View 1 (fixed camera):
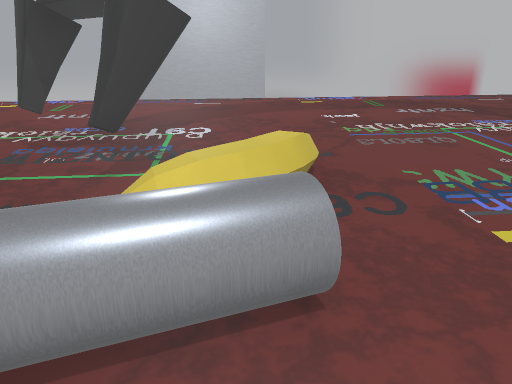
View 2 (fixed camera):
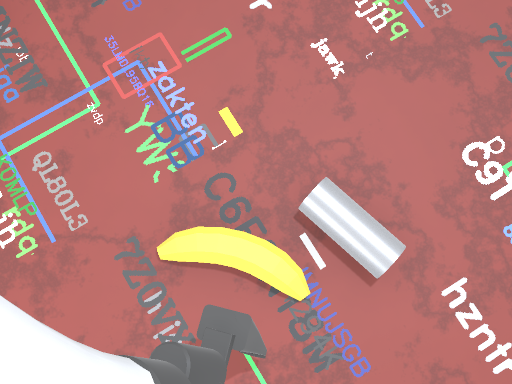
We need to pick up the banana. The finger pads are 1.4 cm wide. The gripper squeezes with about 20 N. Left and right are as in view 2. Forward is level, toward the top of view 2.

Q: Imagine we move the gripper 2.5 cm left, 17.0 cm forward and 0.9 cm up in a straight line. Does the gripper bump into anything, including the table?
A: No
